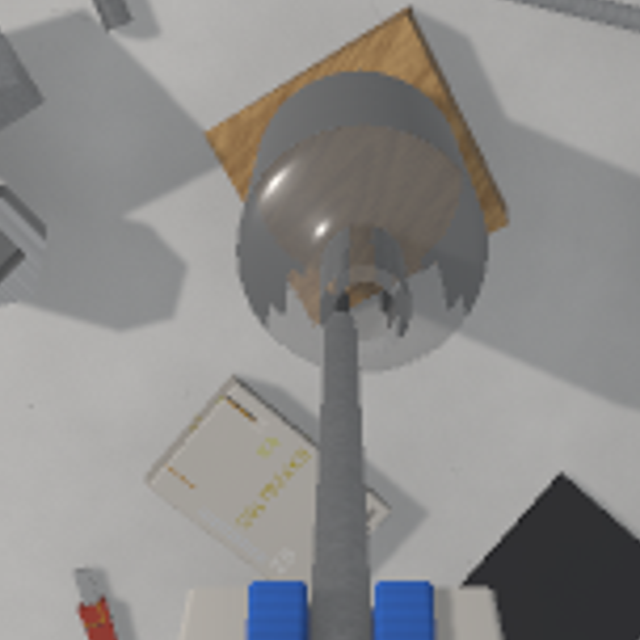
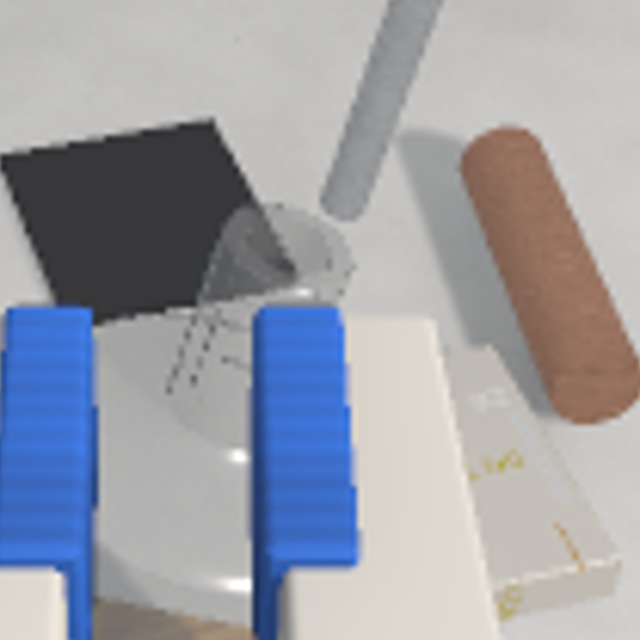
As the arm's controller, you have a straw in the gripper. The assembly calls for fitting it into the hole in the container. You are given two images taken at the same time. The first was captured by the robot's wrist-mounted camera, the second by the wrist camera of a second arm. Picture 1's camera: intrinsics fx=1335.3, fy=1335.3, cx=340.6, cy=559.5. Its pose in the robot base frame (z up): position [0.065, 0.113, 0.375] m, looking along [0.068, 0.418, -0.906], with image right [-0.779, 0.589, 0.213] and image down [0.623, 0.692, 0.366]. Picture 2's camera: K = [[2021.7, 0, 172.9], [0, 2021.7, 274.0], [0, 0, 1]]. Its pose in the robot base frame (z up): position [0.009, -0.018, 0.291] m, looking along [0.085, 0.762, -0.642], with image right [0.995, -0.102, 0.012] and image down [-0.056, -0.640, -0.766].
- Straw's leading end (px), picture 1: (341, 327)
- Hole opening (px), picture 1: (365, 311)
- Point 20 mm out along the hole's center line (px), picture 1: (367, 346)
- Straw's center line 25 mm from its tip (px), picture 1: (341, 357)
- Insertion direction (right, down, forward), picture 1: [0.00, -0.48, 0.88]
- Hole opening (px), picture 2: (289, 245)
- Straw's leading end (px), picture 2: (342, 204)
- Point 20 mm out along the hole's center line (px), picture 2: (334, 130)
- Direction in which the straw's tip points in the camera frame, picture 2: [-0.19, 0.67, 0.71]
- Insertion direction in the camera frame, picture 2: [-0.25, 0.74, 0.63]
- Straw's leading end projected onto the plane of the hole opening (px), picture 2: (318, 263)
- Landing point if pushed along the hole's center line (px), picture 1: (341, 309)
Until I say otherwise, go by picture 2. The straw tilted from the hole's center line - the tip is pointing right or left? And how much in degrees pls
2 deg right
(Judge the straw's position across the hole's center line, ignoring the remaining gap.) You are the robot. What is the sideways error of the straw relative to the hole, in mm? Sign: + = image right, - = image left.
+4.6 mm
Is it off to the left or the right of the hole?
right
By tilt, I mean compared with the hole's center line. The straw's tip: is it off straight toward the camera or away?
Away, by 7°.
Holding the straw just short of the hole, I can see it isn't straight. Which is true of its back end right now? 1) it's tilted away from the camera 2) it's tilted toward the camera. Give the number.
2
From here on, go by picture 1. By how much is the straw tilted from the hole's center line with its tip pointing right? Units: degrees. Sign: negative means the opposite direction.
0
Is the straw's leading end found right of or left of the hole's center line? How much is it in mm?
4.8 mm left
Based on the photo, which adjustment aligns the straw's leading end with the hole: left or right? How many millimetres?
4.8 mm right
